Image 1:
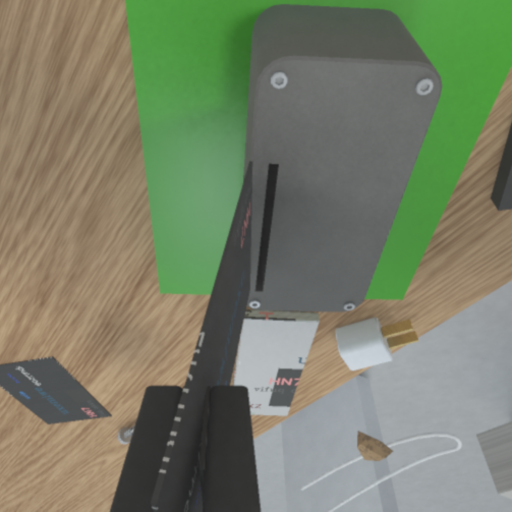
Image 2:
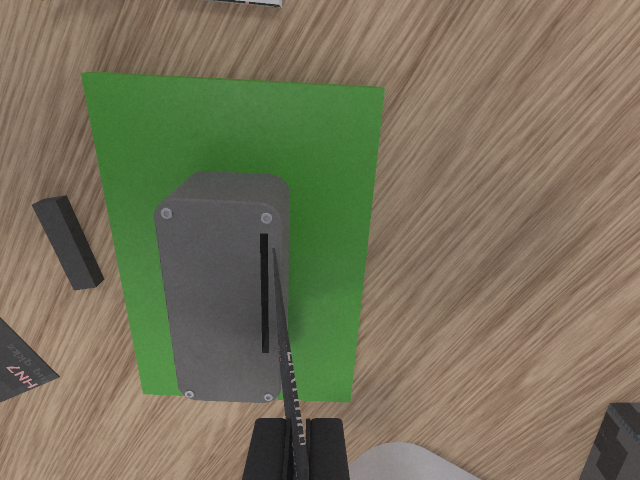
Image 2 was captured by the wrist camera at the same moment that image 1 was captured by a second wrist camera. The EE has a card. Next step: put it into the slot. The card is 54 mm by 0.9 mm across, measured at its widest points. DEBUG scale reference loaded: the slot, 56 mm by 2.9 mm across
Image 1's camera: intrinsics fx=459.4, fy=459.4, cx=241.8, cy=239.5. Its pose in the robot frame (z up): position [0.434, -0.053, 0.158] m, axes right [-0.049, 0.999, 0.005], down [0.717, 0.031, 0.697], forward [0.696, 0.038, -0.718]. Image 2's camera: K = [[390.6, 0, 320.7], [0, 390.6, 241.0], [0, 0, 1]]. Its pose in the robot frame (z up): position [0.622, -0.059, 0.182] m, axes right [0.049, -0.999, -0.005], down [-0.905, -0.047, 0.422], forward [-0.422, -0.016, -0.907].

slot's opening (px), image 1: (265, 236)
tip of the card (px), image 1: (250, 233)
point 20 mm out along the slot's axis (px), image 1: (268, 283)
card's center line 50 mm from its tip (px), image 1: (215, 375)
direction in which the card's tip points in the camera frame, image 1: [0.17, -0.68, 0.71]
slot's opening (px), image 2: (264, 297)
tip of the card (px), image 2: (277, 308)
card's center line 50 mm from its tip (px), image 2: (290, 410)
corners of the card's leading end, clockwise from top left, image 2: (272, 251), (275, 251), (281, 358), (279, 359)
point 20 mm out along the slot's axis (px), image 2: (257, 329)
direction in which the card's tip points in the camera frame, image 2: [-0.17, -0.42, 0.89]
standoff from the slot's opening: 2.5 mm
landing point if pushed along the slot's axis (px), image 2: (277, 305)
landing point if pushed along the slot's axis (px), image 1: (249, 227)
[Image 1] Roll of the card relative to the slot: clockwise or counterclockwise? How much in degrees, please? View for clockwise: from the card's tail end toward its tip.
counterclockwise, 3 degrees
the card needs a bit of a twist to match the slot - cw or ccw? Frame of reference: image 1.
cw
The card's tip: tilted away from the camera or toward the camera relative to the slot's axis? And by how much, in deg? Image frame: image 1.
away, 1 degree
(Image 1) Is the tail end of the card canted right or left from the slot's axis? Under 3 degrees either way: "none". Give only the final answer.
left
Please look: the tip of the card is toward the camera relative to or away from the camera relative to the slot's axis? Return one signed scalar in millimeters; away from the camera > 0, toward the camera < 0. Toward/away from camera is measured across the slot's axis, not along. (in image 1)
-3.8
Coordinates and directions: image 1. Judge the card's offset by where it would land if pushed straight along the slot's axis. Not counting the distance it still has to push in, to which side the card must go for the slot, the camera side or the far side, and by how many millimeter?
To the far side, 3.8 mm.
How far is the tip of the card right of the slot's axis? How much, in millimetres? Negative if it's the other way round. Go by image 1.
-4.8
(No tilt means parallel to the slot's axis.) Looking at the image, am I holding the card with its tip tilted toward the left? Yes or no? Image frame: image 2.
Yes
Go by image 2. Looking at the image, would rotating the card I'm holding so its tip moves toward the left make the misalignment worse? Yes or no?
Yes
